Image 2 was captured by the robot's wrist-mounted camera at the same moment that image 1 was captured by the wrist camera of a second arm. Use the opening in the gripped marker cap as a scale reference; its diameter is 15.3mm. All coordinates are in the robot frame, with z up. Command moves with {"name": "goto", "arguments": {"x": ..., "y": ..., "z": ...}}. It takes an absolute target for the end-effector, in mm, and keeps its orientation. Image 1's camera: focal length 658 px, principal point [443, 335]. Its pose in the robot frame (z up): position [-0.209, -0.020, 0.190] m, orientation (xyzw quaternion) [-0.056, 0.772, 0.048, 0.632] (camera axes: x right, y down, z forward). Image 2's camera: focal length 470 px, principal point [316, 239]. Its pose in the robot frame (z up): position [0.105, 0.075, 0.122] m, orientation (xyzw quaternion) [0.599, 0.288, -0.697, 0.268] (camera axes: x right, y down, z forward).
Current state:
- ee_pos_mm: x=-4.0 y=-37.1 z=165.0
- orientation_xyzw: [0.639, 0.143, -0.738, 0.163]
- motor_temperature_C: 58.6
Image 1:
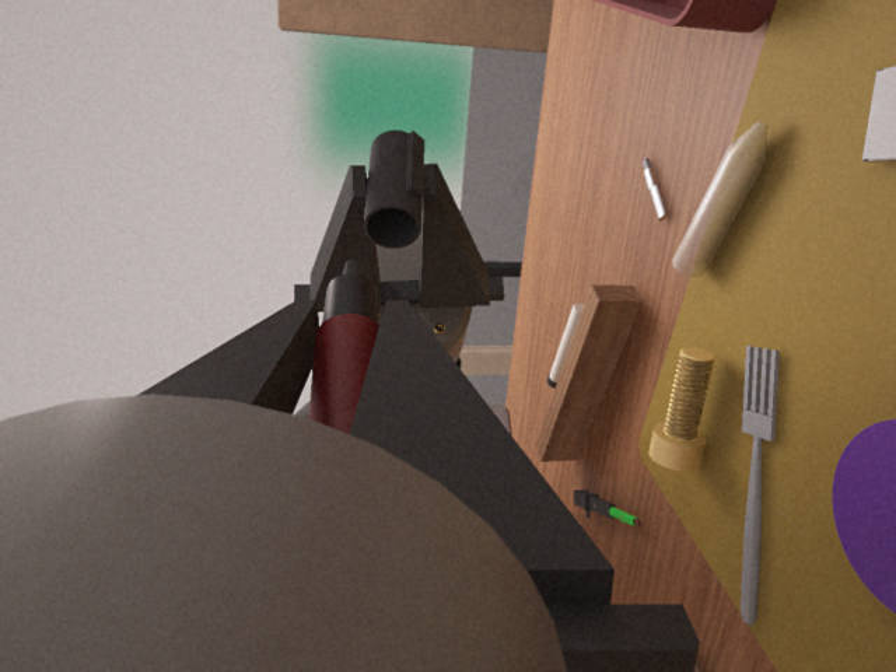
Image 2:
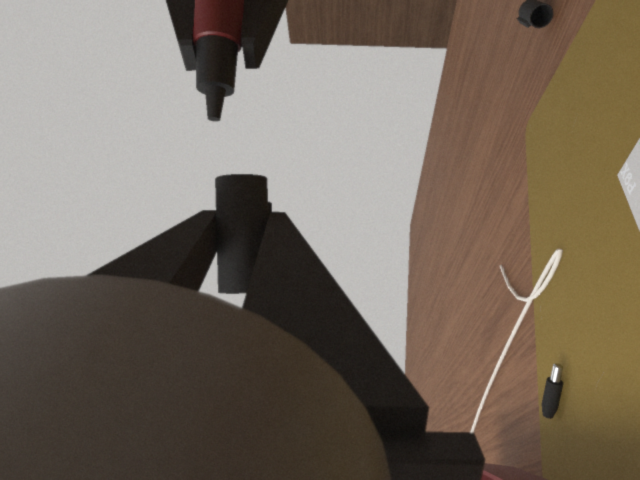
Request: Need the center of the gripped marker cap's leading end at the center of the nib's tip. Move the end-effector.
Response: {"name": "goto", "arguments": {"x": -21.5, "y": -26.5, "z": 177.6}}
